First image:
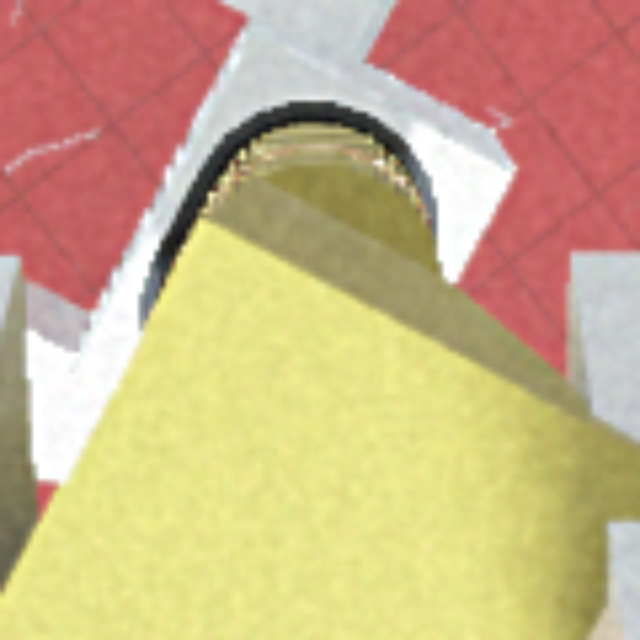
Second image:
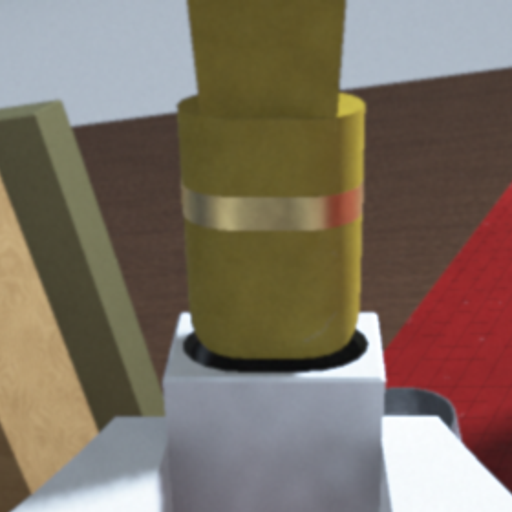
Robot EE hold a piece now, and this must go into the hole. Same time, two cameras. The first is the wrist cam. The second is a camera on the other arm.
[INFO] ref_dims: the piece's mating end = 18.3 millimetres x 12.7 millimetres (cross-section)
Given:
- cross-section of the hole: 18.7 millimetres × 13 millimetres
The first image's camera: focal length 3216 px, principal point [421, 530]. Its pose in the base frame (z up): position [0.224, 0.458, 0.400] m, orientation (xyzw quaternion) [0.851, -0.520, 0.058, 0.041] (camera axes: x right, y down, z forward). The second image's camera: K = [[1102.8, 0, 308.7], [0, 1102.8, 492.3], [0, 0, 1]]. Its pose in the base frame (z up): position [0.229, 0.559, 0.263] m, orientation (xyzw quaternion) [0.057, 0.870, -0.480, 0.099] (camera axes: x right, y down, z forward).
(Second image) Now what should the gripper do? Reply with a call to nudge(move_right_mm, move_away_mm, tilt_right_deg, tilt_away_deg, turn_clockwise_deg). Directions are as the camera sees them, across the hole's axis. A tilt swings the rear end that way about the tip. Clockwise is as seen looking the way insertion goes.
nudge(0.1, -0.1, 0, 0, 0)
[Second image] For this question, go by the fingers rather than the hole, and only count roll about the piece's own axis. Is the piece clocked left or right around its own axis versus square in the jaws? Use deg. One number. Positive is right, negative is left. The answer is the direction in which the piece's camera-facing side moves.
-29
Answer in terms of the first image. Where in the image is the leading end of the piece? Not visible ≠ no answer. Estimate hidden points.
[292, 273]
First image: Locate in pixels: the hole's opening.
[289, 272]
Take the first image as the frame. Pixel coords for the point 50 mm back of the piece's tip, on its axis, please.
[291, 432]
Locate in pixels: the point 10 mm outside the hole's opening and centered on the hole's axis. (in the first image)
[289, 297]
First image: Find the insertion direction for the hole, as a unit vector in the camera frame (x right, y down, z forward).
[-0.04, -0.21, 0.98]
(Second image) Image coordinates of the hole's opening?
[275, 343]
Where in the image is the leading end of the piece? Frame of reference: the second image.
[274, 336]
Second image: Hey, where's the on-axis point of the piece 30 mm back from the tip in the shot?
[269, 45]
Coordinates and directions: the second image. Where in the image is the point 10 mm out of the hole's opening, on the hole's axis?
[274, 255]
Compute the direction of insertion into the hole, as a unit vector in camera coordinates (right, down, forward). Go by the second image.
[0.00, 0.85, 0.53]
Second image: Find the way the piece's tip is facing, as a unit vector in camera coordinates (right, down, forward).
[0.00, 0.85, 0.53]
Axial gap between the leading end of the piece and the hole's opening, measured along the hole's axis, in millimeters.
0.8 mm
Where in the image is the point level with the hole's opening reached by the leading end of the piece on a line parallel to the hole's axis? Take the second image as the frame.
[275, 343]
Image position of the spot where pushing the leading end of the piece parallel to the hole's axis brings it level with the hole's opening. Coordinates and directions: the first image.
[292, 271]
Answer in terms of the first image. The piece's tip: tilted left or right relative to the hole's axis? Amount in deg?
0°
